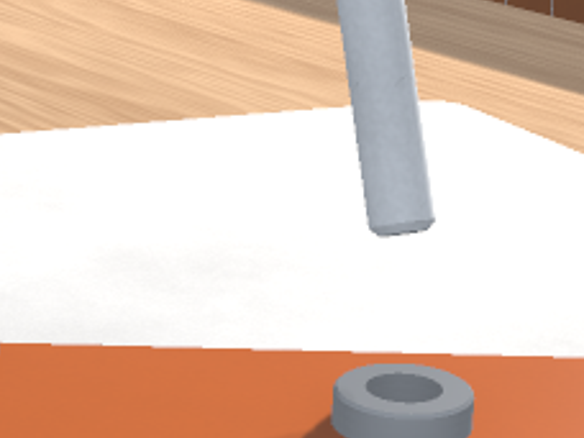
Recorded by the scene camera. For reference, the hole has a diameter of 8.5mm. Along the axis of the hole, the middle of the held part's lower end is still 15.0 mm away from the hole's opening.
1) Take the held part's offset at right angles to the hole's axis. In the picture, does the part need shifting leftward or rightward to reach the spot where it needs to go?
It needs shifting rightward.

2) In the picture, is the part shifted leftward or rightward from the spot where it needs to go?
It's shifted leftward.

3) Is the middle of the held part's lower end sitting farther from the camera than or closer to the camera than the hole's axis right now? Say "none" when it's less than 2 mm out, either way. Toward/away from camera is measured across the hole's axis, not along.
Farther

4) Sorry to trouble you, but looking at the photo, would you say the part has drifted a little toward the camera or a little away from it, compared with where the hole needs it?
away

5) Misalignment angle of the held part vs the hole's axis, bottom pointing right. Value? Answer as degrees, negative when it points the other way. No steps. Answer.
12

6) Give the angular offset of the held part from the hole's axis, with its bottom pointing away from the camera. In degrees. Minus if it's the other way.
-20
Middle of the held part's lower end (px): x=403, y=233
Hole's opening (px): x=404, y=387
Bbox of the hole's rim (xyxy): [365, 373, 443, 402]
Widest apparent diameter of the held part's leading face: 50 px
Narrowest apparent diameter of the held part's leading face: 3 px
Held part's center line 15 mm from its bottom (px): x=384, y=100
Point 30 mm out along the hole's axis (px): x=422, y=120
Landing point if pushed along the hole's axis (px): x=394, y=358
